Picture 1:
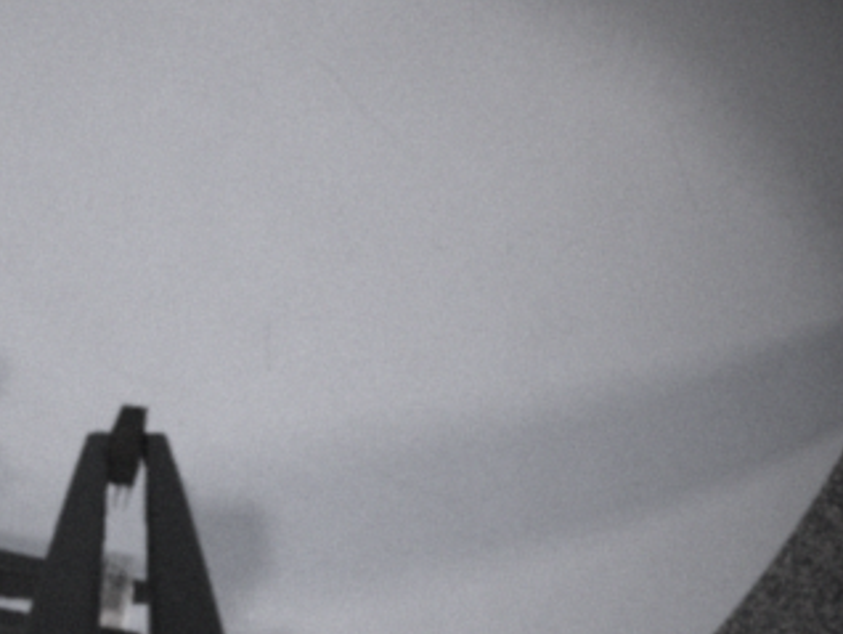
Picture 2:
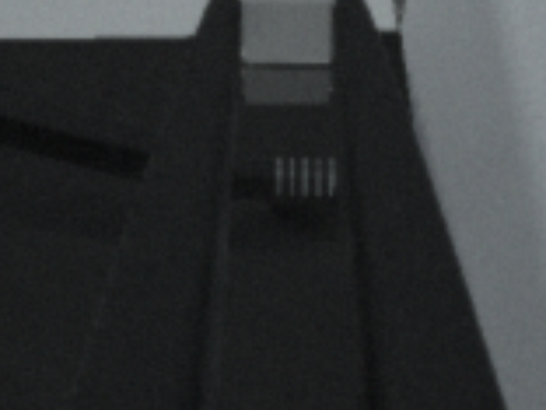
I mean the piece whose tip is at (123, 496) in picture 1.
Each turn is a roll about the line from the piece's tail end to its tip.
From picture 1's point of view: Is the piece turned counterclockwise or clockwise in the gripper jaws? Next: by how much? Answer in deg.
Clockwise, 10°
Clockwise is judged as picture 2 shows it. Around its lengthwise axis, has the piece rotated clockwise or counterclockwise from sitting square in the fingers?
Counterclockwise
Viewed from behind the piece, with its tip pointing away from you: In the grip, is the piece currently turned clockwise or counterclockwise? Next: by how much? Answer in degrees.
Clockwise, 10°
